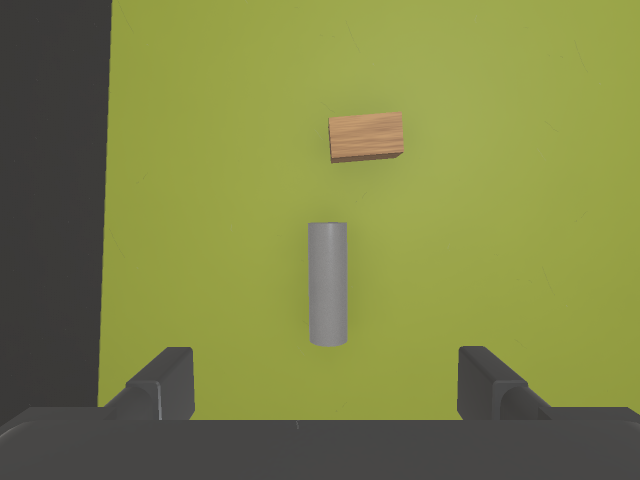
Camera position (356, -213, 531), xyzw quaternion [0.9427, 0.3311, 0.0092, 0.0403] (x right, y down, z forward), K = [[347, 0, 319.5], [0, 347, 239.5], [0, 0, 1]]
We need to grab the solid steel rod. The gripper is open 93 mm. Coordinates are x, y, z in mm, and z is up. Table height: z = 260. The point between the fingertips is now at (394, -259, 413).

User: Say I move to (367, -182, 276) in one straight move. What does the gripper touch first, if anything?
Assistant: Nothing

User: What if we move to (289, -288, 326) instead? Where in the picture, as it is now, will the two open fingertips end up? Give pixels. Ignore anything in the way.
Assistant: (79, 240) and (235, 239)

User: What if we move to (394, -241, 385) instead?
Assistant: (243, 317) and (459, 316)

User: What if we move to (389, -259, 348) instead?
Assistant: (231, 316) and (404, 316)
